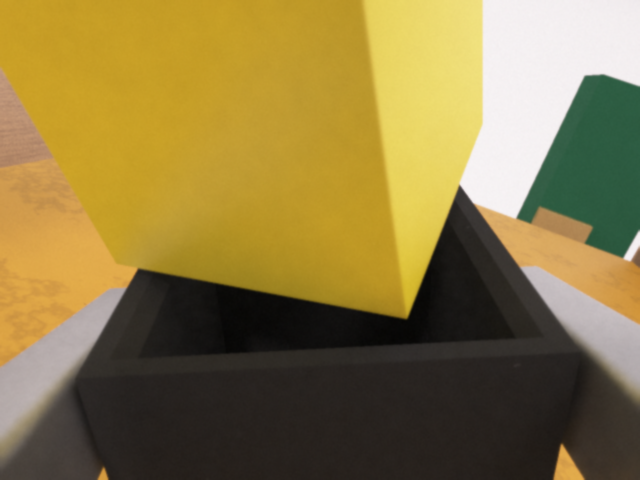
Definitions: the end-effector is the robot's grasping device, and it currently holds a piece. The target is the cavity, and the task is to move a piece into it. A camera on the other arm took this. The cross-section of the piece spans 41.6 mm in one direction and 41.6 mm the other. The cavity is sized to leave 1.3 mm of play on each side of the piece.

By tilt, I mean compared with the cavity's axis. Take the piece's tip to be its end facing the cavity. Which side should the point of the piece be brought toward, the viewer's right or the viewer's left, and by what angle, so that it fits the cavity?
The viewer's left, 9°
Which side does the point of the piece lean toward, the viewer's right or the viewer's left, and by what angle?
The viewer's right, 9°
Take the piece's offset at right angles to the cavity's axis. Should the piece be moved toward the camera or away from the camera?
toward the camera
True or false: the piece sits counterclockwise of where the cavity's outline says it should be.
False.
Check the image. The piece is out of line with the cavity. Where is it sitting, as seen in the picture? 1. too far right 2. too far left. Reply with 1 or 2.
2
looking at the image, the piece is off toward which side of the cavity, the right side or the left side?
the left side
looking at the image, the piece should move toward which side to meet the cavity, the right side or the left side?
the right side
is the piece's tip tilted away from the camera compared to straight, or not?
yes
